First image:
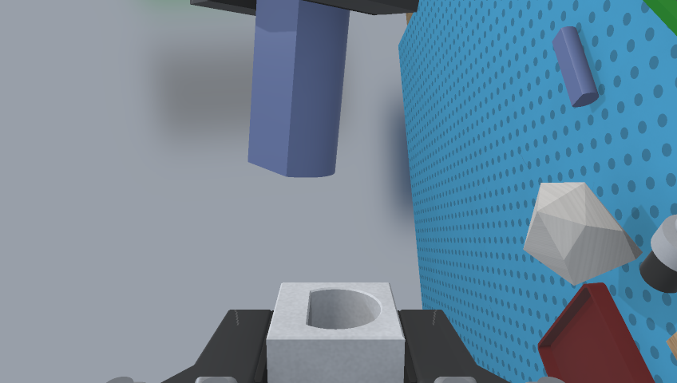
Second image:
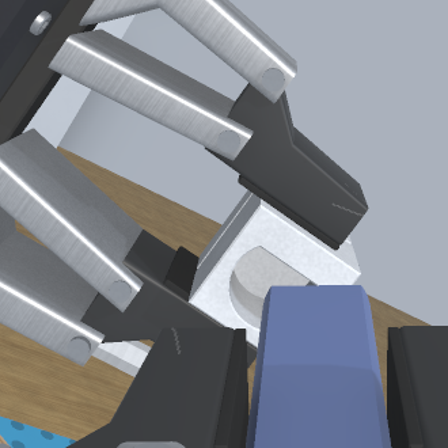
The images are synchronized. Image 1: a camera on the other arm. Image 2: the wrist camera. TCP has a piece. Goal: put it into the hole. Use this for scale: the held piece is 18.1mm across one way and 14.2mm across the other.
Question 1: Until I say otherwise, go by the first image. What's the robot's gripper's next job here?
Swing the piece's rear end 5 degrees left, pivoting on its tip. Roll it 37 degrees clockwise, as seen from its rear end. Move the piece 9.0 mm right and 2.2 mm towards the camera. Then push it straight in.

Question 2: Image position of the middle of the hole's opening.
(335, 306)

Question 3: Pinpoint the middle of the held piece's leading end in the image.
(289, 168)

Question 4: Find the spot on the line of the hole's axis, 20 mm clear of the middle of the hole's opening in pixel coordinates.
(335, 211)

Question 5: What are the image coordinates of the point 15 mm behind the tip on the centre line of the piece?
(294, 90)

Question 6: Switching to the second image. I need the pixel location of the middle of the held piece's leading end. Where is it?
(316, 314)

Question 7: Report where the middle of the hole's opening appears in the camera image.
(274, 288)

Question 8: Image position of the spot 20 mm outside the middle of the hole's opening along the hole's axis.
(275, 329)

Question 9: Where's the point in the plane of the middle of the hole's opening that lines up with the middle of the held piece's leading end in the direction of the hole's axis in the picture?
(308, 258)

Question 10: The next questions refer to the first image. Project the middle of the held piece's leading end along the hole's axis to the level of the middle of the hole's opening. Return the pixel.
(291, 302)
